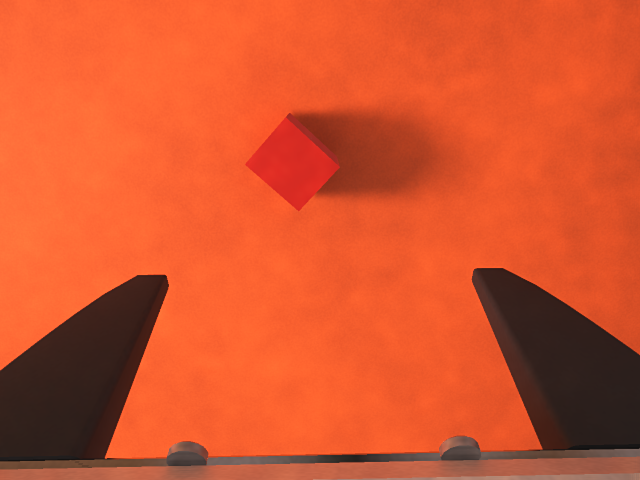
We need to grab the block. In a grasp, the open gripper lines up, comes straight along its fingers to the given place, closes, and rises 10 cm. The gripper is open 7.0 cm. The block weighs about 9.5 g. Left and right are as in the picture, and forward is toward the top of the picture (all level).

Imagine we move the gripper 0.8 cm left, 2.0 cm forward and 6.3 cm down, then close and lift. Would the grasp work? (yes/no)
yes
